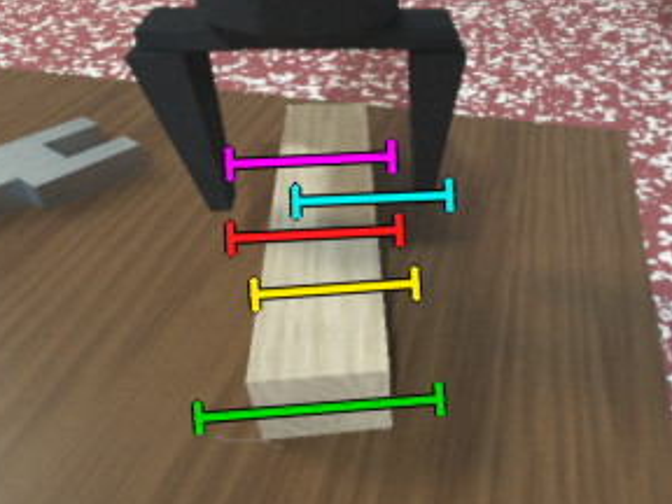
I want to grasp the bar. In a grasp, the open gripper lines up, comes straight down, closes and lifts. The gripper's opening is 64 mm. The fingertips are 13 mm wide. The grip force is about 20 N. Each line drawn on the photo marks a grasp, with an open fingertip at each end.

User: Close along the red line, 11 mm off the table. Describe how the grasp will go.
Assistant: It's held firmly, and lifts cleanly.
